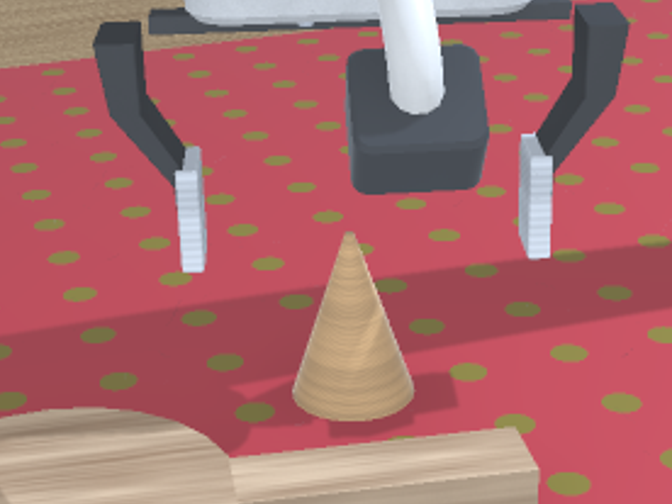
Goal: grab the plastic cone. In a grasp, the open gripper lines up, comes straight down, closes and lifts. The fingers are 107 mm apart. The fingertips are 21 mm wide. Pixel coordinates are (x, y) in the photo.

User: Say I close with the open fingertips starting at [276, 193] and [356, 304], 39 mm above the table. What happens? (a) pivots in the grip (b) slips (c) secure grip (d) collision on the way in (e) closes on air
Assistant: c
